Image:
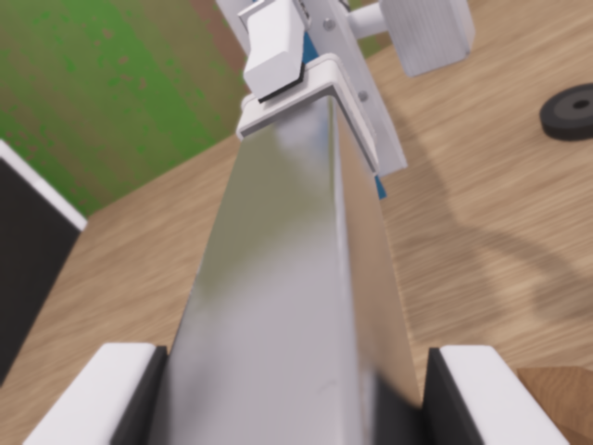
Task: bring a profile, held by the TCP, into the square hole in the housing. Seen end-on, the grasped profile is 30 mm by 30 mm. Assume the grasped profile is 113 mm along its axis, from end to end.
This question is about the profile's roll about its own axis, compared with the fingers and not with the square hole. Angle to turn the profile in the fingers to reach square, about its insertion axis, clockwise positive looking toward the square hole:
+29°

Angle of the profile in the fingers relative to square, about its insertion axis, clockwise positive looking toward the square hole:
-29°

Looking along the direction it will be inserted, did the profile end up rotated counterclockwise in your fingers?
Yes
